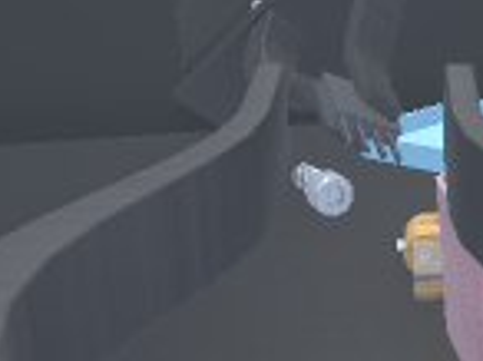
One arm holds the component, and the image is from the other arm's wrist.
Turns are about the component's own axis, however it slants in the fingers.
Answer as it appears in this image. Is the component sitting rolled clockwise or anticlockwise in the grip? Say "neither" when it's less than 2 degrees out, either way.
Anticlockwise
